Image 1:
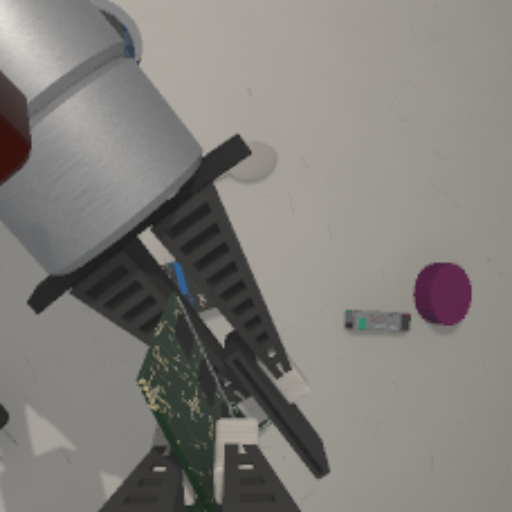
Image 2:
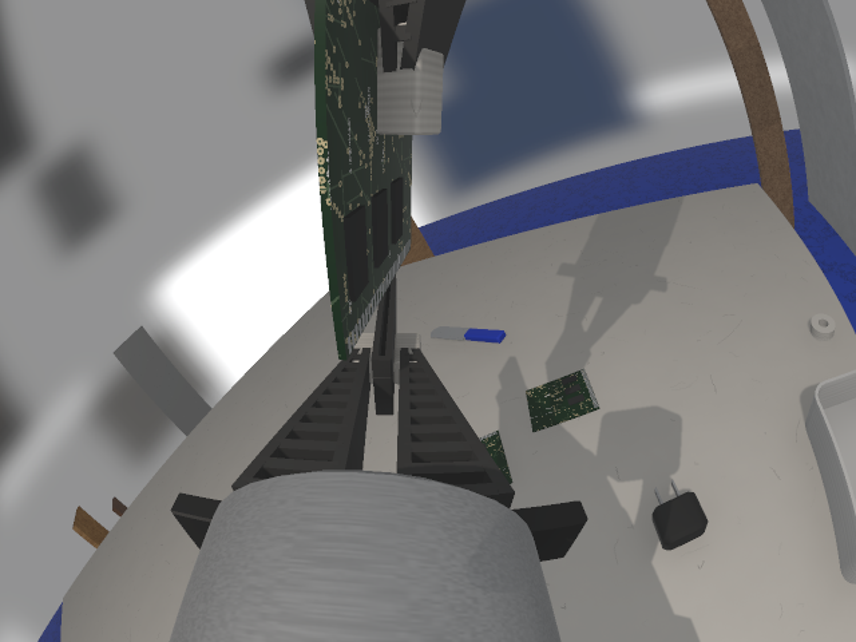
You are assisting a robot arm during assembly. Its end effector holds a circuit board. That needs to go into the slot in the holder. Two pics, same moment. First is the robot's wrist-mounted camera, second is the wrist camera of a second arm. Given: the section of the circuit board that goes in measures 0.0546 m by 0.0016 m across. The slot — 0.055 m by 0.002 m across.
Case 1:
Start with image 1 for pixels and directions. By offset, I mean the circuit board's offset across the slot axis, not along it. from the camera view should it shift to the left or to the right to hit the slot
to the right
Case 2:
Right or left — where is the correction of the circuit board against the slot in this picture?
Right
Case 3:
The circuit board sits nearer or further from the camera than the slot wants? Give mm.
Nearer, 29.2 mm.
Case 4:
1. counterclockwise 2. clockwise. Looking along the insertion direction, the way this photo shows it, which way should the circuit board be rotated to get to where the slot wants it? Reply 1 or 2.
1
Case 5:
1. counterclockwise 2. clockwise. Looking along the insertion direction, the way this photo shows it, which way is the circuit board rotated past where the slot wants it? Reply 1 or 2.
2
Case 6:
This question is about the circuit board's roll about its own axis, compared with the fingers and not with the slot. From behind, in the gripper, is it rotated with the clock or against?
against
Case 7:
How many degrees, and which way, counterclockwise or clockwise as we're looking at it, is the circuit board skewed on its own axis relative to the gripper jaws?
22 degrees counterclockwise
